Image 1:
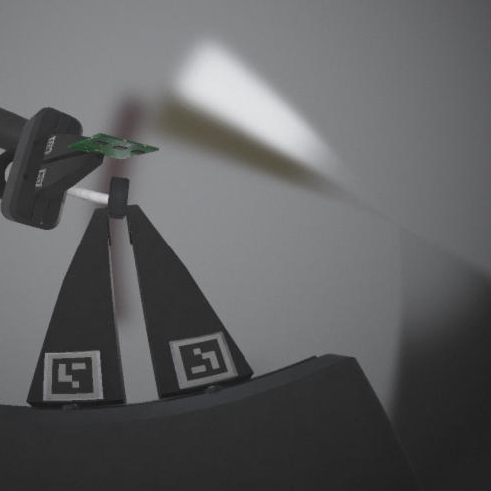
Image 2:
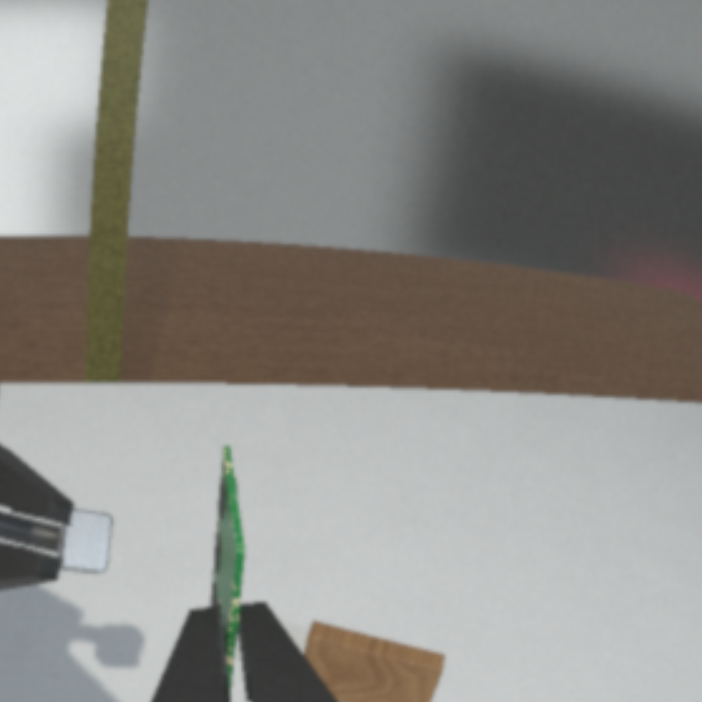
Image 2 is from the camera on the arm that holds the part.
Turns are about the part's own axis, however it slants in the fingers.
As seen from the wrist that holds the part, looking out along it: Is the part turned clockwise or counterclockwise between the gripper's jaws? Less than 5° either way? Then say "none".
Clockwise
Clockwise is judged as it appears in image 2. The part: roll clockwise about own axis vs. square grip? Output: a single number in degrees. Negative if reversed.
9
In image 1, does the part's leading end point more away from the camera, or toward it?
Toward
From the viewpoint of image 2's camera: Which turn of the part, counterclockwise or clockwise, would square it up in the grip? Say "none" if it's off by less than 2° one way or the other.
Counterclockwise
